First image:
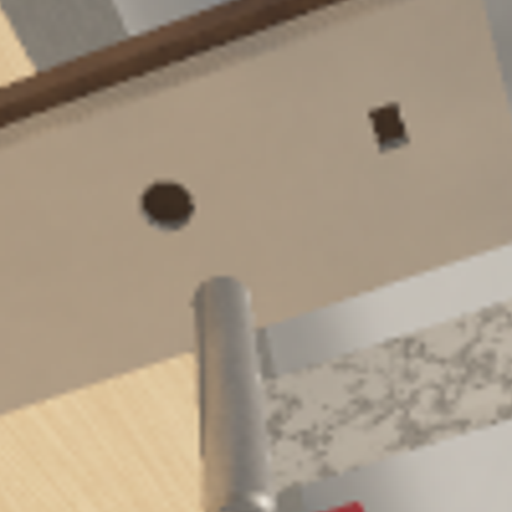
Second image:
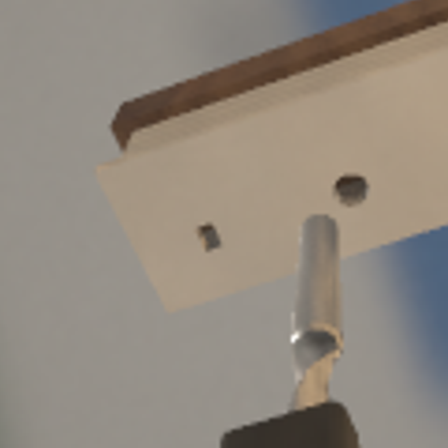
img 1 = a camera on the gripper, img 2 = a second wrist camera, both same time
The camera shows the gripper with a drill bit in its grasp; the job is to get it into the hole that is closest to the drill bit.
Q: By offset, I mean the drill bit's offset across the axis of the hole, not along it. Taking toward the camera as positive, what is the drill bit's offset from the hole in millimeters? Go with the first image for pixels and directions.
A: -3 mm
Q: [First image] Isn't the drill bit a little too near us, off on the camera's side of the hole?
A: No
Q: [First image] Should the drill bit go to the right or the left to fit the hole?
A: It should go to the left.
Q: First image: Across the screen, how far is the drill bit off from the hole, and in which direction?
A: 7 mm to the right
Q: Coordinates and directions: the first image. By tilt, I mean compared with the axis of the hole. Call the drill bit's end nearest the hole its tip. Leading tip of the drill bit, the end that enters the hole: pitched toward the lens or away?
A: Toward the lens
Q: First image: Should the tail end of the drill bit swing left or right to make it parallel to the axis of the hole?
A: Left
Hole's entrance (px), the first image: (166, 206)
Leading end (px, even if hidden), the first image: (221, 298)
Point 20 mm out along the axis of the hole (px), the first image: (161, 266)
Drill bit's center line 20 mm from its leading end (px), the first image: (230, 397)
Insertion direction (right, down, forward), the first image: [-0.05, -0.51, 0.86]
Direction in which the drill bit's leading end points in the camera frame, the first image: [-0.09, -0.60, 0.79]
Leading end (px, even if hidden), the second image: (319, 230)
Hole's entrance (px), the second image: (351, 190)
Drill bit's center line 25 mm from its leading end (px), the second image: (318, 295)
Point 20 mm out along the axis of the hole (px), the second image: (358, 240)
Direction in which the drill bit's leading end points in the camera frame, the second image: [0.00, -0.35, 0.94]
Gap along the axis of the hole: 22 mm
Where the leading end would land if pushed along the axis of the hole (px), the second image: (316, 175)
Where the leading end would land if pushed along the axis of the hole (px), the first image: (220, 229)
